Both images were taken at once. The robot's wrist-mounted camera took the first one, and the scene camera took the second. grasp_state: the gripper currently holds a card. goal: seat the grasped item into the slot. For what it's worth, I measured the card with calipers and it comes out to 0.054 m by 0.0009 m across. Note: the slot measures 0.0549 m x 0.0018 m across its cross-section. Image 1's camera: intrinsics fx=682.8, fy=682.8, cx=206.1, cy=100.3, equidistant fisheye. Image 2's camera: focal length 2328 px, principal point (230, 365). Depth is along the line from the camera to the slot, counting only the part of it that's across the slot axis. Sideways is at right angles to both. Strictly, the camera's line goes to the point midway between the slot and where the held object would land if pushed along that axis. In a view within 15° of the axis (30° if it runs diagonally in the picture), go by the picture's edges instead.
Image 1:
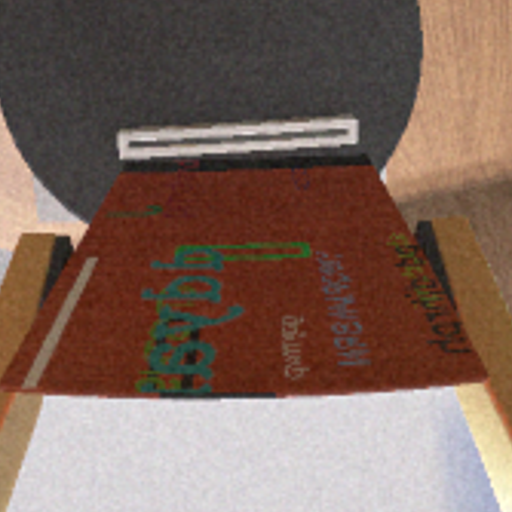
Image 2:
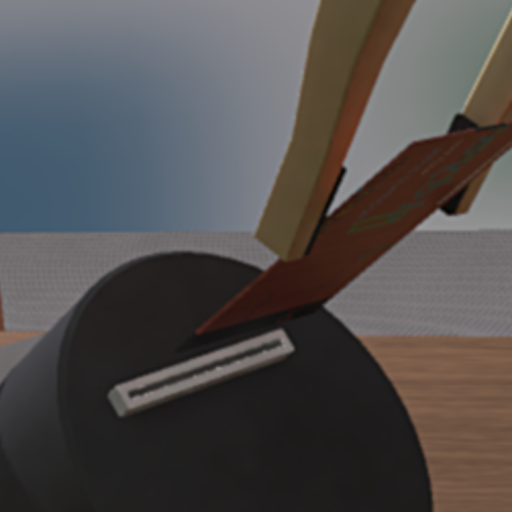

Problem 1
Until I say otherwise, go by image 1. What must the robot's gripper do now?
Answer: Swing the card's back end 6 degrees to the right, pivoting on its leading end. Then slide it straight in.
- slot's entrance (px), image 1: (239, 139)
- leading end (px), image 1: (246, 160)
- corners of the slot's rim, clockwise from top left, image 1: (130, 142), (345, 128), (345, 135), (130, 149)
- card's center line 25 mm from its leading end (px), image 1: (245, 199)
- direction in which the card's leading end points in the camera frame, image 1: [0.06, -0.21, 0.98]
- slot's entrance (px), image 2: (208, 367)
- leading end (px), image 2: (245, 331)
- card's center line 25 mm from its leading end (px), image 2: (310, 276)
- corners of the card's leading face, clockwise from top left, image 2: (177, 349), (308, 312), (309, 315), (179, 352)
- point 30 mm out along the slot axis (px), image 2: (274, 306)
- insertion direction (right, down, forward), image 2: [-0.53, 0.49, 0.69]
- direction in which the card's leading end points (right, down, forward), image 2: [-0.60, 0.51, 0.62]
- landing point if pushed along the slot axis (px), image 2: (207, 366)
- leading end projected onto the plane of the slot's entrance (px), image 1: (239, 139)
